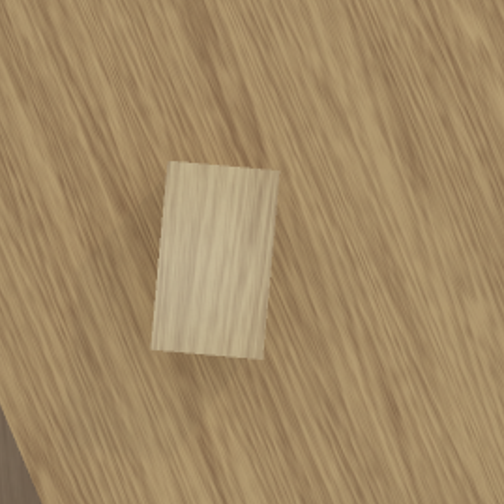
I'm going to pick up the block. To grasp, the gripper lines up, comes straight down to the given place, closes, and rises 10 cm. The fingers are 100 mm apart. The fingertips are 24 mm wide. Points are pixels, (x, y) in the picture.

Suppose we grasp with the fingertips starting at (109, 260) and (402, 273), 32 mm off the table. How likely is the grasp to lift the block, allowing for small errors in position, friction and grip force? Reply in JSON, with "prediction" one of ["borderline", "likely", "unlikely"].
{"prediction": "borderline"}
